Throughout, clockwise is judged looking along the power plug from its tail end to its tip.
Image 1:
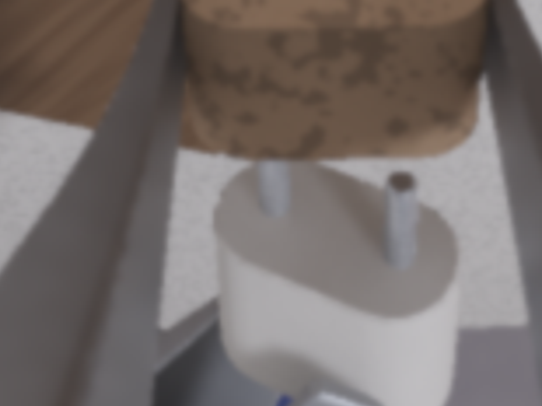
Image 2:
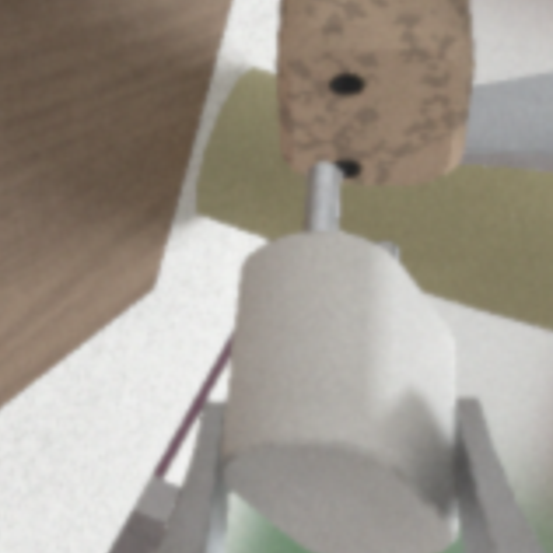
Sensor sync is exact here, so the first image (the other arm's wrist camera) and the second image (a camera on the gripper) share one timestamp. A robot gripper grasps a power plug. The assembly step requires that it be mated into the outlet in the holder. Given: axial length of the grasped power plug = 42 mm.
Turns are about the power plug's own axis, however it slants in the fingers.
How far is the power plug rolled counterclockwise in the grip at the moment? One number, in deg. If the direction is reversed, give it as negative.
25.7
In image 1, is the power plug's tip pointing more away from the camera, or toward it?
Toward
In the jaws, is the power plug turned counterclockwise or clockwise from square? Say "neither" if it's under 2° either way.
Counterclockwise
